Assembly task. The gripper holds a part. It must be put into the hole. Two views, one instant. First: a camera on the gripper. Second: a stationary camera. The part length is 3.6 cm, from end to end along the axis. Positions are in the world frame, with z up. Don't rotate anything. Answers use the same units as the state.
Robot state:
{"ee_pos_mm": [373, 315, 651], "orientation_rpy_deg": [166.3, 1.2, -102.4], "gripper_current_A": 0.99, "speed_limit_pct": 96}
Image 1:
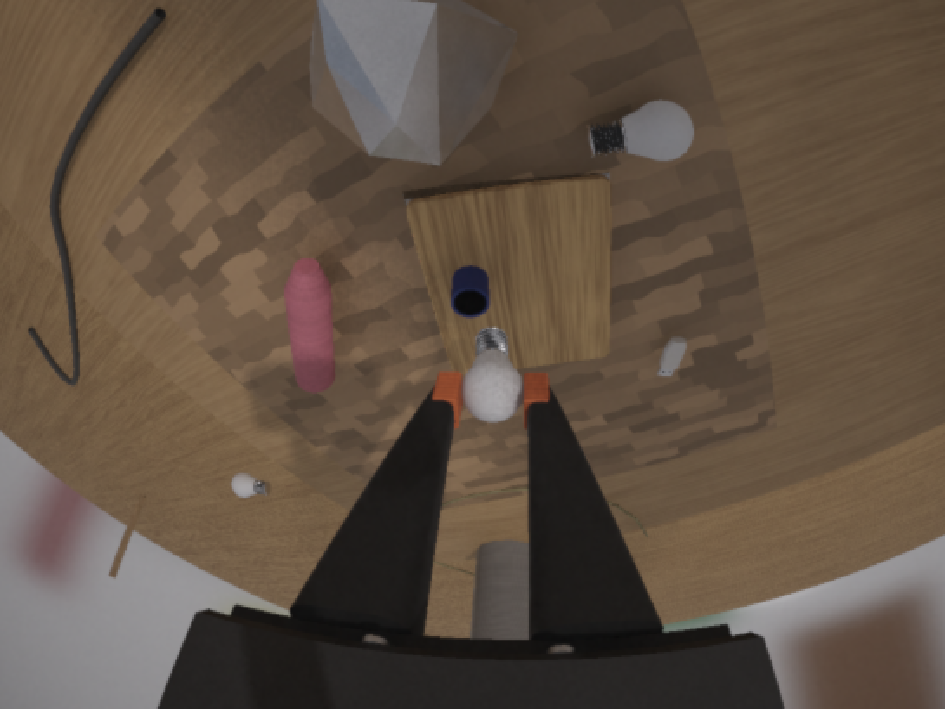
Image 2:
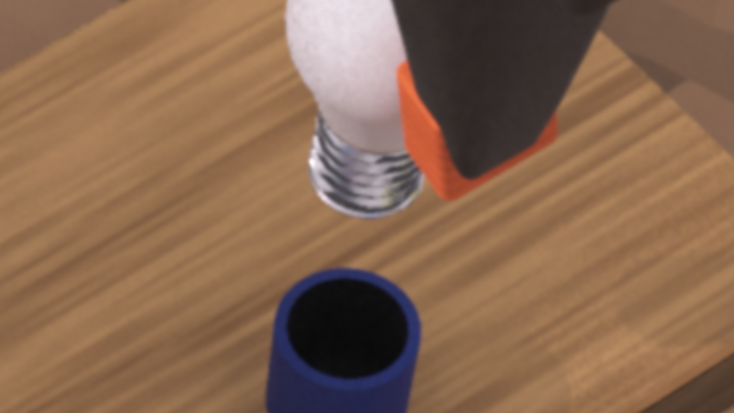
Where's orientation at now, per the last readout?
[166.3, 1.2, -102.4]
